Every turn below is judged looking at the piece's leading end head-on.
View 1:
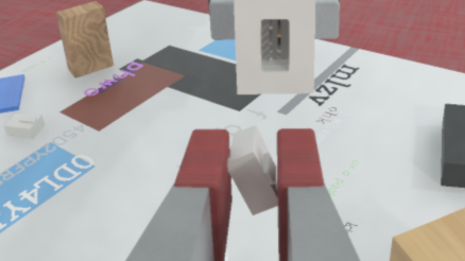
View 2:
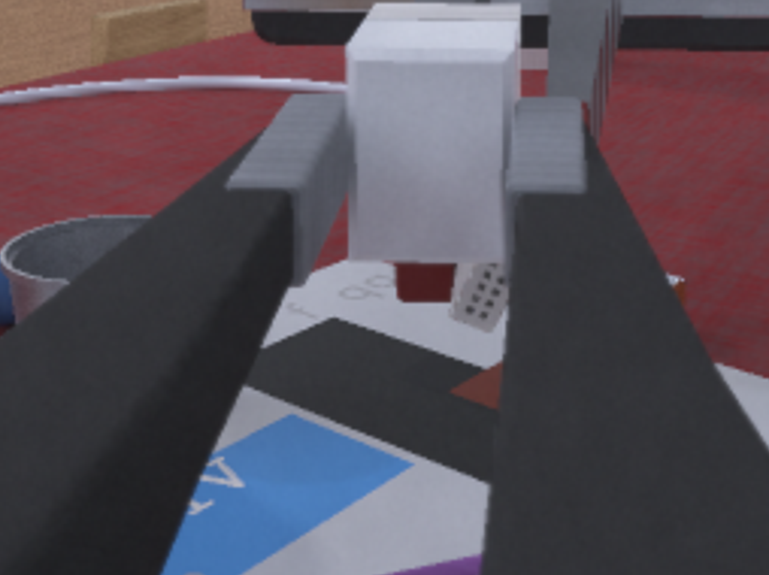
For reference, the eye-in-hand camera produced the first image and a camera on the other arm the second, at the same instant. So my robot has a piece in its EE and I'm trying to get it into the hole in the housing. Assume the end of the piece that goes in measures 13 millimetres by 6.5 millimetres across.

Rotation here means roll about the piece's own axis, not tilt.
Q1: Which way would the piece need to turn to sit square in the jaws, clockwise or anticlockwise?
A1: anticlockwise

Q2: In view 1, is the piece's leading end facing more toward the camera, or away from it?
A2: away

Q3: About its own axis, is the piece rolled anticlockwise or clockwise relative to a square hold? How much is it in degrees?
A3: 24° clockwise
